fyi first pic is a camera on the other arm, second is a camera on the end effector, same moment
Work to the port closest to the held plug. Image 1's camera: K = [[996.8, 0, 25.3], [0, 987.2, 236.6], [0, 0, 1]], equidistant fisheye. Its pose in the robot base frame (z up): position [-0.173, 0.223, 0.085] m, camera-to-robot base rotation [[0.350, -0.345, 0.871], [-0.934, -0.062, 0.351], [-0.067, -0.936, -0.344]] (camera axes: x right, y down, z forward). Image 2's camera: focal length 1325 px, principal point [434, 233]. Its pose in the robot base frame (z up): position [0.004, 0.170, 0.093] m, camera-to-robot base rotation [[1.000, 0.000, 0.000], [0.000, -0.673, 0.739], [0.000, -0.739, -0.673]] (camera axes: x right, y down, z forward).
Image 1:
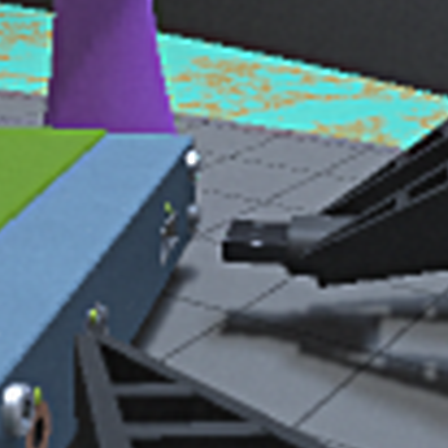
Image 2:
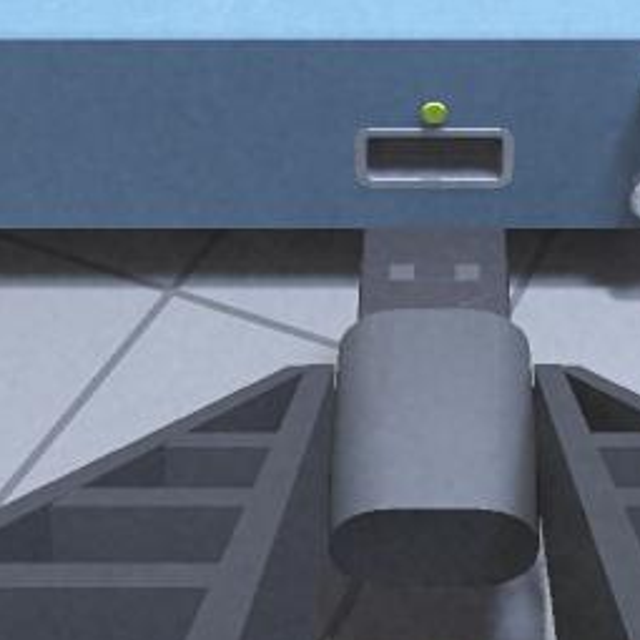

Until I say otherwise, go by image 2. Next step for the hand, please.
It's lined up and straight, so slide it straight in.
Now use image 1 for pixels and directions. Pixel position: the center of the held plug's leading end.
[227, 240]
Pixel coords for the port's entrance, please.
[168, 236]
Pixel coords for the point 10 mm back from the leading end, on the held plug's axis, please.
[278, 243]
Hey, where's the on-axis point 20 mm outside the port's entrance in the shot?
[270, 243]
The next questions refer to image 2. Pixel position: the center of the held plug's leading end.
[434, 244]
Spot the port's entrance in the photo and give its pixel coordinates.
[434, 158]
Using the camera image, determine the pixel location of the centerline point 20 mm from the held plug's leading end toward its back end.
[434, 429]
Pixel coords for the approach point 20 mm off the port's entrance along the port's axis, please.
[434, 315]
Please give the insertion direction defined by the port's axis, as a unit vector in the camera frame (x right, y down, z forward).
[0.00, -0.67, 0.74]
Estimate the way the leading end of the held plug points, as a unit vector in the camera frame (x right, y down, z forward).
[0.00, -0.67, 0.74]
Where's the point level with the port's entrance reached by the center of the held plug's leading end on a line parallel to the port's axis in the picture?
[434, 158]
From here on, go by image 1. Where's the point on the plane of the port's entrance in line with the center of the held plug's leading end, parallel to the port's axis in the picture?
[168, 236]
